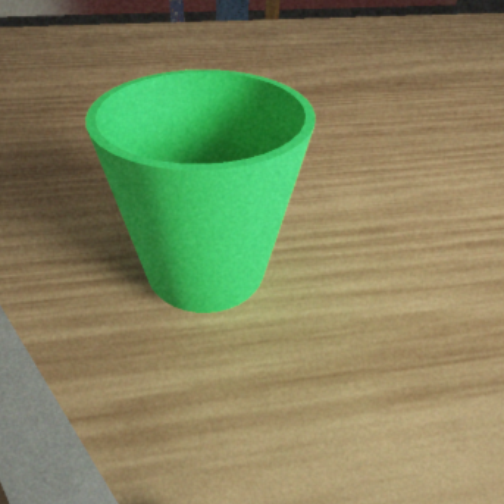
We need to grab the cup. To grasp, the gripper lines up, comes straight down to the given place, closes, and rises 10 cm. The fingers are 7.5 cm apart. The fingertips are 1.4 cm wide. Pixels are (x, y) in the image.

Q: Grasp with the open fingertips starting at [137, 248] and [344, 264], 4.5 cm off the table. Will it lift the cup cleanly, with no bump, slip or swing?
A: No
